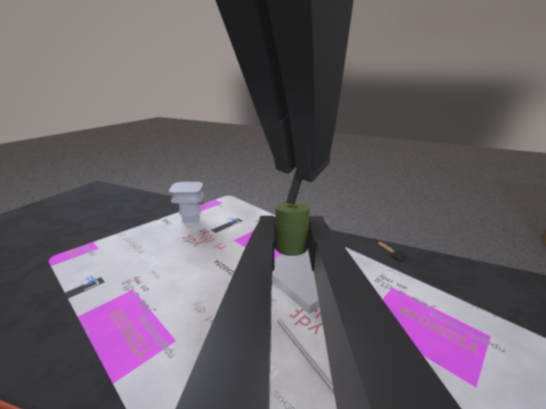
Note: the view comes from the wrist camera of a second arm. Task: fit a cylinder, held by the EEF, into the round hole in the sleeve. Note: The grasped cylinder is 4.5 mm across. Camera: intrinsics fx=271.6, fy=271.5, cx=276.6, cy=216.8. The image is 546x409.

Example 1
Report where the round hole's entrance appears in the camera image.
(292, 206)
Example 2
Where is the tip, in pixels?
(290, 203)
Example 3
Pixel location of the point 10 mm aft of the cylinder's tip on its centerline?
(296, 184)
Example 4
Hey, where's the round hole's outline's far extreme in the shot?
(292, 205)
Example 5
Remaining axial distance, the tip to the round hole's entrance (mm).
2.4 mm
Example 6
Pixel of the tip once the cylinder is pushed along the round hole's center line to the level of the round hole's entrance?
(290, 207)
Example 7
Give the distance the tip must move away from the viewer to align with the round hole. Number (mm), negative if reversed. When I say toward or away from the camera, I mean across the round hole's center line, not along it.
2.2
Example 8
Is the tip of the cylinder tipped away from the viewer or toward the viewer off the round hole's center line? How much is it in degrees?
Hard to tell from this view: probably between 17° toward and 11° away. I'd look again from closer, or from another side.
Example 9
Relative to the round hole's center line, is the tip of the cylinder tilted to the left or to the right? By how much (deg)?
left, 15°
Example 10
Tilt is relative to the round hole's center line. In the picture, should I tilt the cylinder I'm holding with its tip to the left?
No
